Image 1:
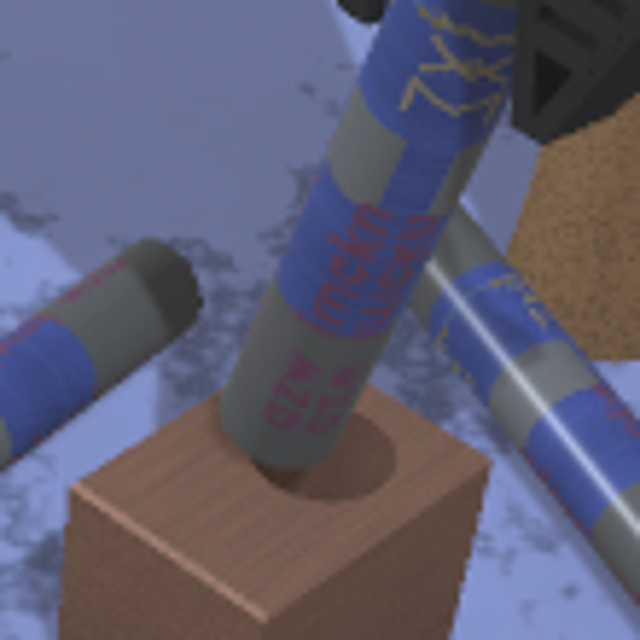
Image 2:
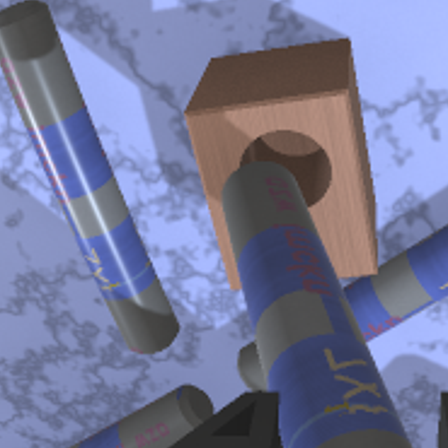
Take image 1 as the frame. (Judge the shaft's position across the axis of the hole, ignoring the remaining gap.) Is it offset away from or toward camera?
Away
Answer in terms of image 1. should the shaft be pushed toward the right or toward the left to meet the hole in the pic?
toward the right
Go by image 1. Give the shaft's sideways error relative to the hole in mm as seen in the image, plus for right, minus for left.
-5.7 mm
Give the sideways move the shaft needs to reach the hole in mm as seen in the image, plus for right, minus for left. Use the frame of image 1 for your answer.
+5.7 mm
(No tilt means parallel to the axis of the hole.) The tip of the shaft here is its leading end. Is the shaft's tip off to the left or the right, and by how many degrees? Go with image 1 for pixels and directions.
The left, 11°
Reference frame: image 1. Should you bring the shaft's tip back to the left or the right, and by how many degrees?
The right, 11°
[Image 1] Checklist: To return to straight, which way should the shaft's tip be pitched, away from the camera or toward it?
The tip should be pitched 10° toward the camera.
